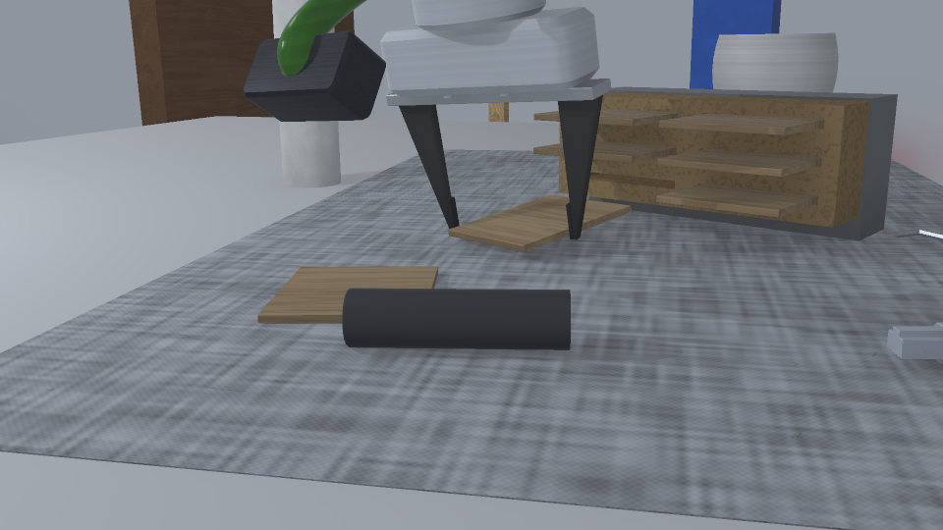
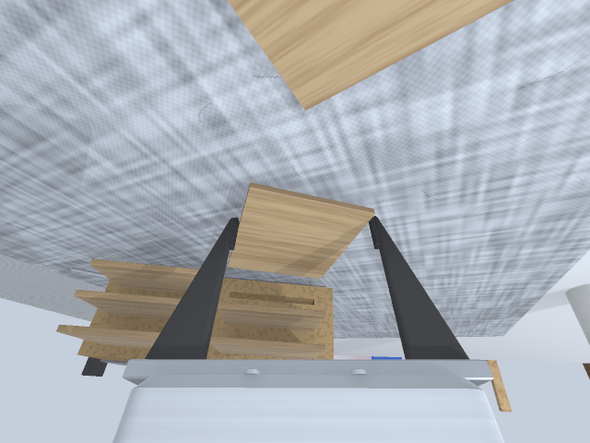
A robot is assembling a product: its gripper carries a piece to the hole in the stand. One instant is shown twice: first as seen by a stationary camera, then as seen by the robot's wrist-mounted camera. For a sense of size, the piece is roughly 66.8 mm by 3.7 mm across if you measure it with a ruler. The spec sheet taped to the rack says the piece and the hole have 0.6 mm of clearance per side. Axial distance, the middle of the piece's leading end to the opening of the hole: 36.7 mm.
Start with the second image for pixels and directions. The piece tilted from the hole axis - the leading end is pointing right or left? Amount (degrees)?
left, 11°

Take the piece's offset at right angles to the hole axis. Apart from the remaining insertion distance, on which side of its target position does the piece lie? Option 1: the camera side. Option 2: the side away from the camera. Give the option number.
2

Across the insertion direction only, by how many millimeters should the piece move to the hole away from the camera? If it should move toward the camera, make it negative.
-9 mm

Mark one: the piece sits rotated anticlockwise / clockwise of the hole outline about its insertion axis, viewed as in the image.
anticlockwise

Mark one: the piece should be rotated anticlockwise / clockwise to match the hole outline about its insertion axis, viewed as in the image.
clockwise

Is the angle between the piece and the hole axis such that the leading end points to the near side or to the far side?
near side

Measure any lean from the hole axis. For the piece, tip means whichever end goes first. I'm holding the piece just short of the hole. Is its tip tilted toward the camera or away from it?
Toward the camera.
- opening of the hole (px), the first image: (624, 179)
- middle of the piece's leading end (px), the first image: (588, 202)
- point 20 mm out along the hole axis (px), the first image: (605, 183)
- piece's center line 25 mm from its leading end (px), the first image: (556, 214)
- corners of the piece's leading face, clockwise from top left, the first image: (550, 194), (630, 205), (631, 211), (551, 200)
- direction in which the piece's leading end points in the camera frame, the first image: [0.80, -0.30, 0.53]
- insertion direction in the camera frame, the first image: [0.67, -0.19, 0.71]
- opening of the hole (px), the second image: (272, 298)
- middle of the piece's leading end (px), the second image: (276, 271)
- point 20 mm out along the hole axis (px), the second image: (273, 290)
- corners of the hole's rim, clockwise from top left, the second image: (230, 291), (314, 299), (314, 305), (229, 297)
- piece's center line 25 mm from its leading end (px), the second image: (286, 252)
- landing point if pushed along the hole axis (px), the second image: (273, 287)
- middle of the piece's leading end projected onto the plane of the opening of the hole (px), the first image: (624, 194)

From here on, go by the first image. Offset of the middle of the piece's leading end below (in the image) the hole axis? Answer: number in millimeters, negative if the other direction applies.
9

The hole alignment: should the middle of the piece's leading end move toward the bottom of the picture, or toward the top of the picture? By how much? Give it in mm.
up, 9 mm

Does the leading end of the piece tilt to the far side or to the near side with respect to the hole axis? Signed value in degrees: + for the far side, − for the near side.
-13

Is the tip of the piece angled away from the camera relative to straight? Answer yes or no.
no
